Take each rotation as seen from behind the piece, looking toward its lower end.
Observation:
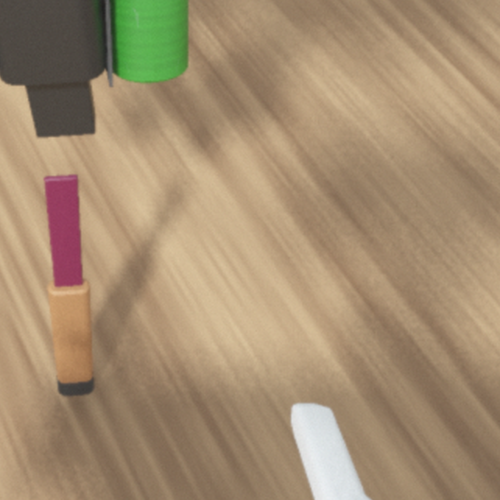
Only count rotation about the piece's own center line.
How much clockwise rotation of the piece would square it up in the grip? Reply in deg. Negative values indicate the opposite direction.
-5
